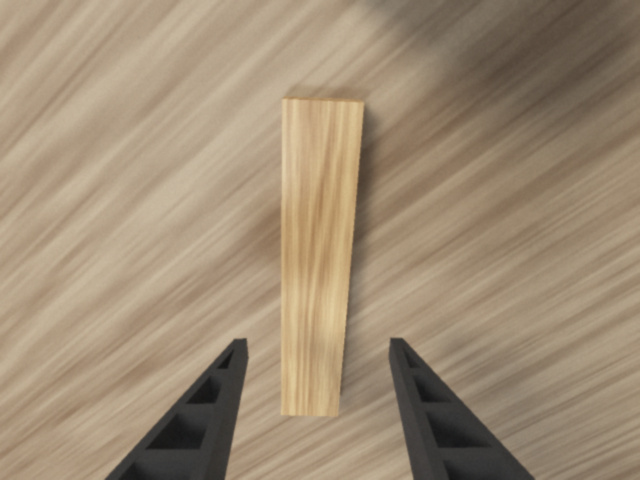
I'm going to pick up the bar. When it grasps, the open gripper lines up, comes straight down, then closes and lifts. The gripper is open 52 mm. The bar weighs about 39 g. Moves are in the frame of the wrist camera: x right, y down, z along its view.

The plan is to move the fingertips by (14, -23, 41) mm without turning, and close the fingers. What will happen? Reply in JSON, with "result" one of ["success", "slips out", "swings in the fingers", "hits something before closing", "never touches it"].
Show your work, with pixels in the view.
Open fingertips: (293, 275) and (403, 274)
Their height above the table: 4 mm
Way in: a finger hits the bar at (281, 276).
Answer: {"result": "hits something before closing"}

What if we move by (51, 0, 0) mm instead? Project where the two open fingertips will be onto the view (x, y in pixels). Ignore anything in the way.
(385, 348) and (526, 347)

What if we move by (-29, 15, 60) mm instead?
(213, 344) and (312, 344)
